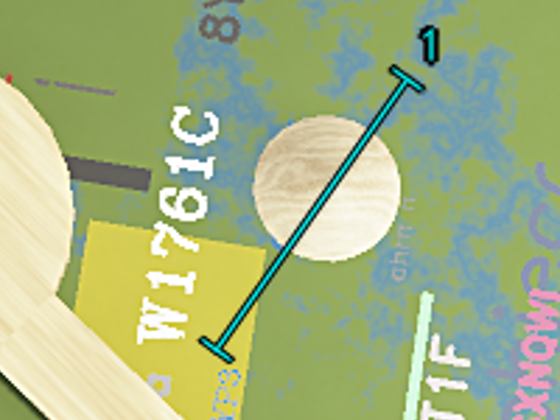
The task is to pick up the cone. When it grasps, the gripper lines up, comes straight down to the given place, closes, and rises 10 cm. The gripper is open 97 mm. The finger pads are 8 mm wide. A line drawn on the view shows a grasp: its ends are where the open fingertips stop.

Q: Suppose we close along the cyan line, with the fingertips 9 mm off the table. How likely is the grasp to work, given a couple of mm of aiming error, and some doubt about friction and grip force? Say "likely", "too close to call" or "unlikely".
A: unlikely
